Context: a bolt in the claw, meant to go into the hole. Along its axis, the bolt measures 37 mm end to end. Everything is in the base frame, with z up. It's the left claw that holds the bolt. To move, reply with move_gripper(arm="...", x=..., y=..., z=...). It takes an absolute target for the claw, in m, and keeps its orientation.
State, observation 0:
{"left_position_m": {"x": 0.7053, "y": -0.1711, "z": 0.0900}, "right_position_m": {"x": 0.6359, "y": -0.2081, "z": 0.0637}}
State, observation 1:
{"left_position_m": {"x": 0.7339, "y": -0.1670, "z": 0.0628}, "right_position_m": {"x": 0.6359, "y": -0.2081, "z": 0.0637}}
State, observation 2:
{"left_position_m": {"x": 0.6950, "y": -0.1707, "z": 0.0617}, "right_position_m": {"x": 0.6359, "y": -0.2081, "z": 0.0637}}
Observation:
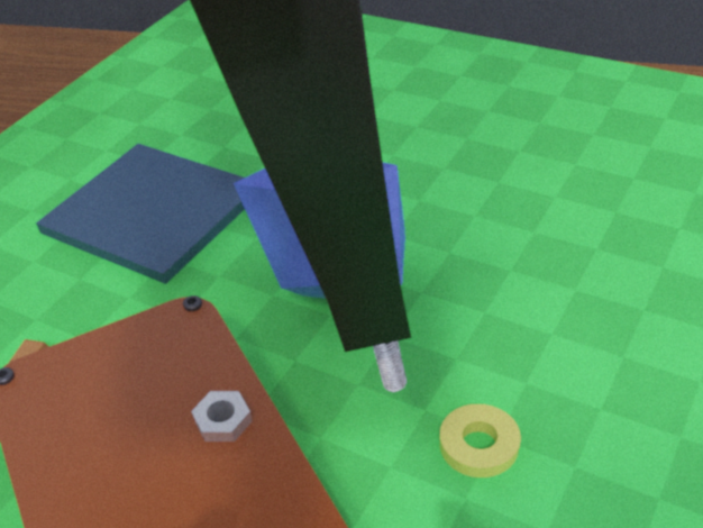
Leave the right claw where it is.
move_gripper(arm="right", x=0.6359, y=-0.2081, z=0.0637)

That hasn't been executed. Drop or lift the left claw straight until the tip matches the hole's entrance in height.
move_gripper(arm="left", x=0.6950, y=-0.1707, z=0.0570)

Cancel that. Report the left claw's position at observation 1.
{"x": 0.7339, "y": -0.1670, "z": 0.0628}
